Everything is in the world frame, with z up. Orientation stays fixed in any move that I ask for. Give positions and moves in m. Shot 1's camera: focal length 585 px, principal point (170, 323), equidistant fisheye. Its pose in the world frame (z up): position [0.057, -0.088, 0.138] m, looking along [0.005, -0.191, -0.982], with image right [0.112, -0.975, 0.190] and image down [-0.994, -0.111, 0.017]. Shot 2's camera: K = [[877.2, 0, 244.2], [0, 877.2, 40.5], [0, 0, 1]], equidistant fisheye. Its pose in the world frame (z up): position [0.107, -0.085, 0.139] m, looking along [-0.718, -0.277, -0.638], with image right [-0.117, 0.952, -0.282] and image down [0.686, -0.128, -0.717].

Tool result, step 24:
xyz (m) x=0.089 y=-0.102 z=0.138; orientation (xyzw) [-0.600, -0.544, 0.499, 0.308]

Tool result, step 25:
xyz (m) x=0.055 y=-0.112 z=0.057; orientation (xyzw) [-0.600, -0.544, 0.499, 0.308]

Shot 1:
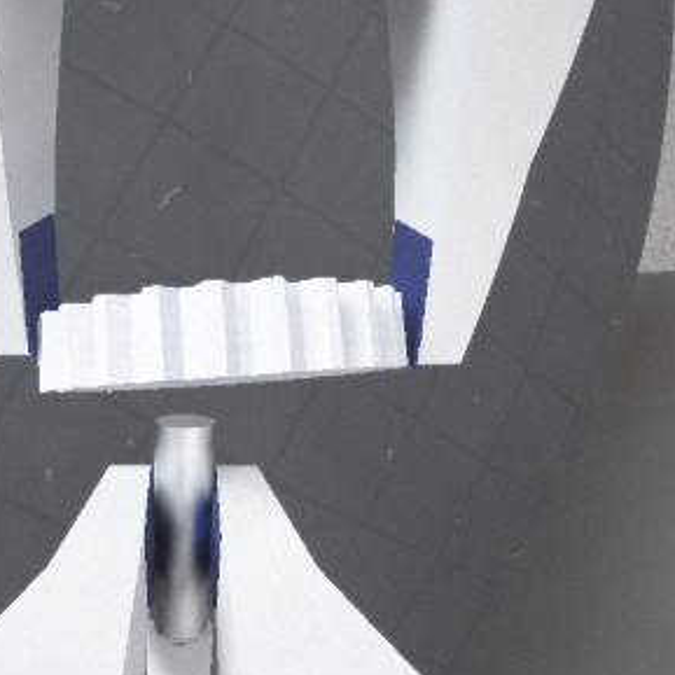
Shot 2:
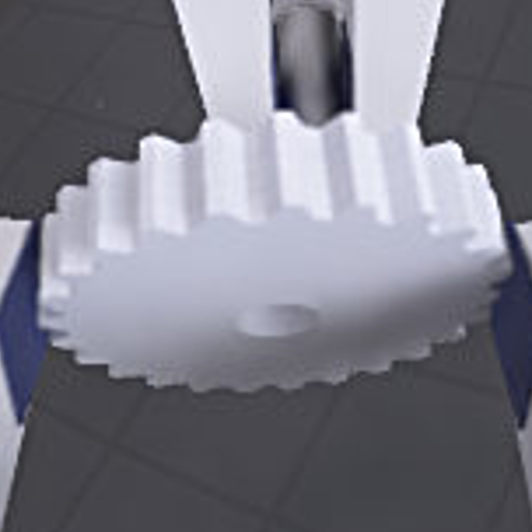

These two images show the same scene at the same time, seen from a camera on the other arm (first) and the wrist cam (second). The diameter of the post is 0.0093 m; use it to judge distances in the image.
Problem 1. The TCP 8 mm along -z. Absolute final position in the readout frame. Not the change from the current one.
x=0.055 y=-0.112 z=0.049
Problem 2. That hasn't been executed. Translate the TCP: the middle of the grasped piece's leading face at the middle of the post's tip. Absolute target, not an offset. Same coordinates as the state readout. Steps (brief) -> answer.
Now at x=0.055 y=-0.112 z=0.057
Move by x=-0.007 y=0.004 z=-0.004
x: 0.055 - 0.007 = 0.048
y: -0.112 + 0.004 = -0.108
z: 0.057 - 0.004 = 0.053
Answer: x=0.048 y=-0.108 z=0.053
